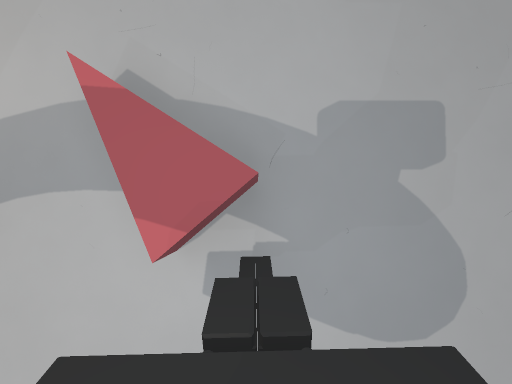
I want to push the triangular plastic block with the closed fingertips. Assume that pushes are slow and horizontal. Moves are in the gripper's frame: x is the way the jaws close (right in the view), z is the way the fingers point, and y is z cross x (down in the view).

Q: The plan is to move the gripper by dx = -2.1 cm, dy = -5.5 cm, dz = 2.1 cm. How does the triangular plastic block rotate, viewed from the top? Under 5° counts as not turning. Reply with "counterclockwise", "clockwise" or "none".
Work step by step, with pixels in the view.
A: The push goes from [255, 266] to [220, 174].
In the view, it goes mostly up.
The center of mass is at [170, 166].
The push's line passes right of the center of mass.
Pushing up, right of the center of mass, turns it counterclockwise.
Answer: counterclockwise
